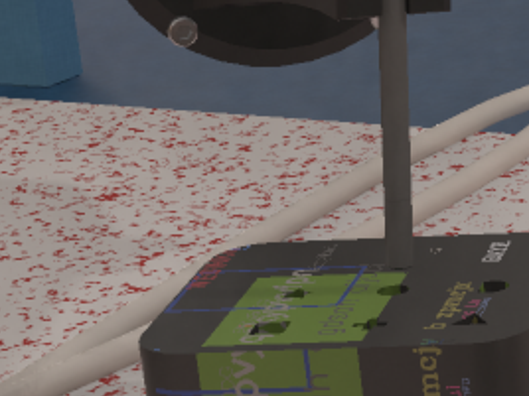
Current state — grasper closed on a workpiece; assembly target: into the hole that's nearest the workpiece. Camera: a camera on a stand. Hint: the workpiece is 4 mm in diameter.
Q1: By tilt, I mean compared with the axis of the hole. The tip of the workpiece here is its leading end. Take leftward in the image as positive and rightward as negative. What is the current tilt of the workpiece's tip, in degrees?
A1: 4.5°
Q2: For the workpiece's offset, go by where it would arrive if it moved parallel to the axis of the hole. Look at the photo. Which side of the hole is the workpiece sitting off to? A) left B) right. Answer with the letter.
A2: B
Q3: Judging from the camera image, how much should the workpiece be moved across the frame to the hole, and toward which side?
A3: 1.4 mm toward the left
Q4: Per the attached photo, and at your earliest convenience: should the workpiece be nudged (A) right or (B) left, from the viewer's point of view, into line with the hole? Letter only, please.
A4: B
